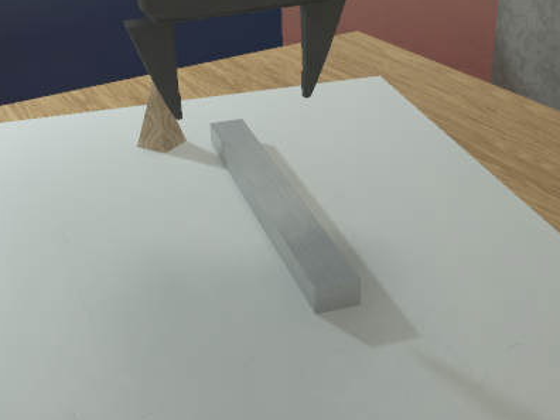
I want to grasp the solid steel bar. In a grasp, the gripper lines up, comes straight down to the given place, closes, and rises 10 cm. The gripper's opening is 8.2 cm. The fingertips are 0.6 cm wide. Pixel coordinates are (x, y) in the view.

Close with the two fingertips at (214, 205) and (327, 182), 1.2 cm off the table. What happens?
It's held firmly, and lifts cleanly.
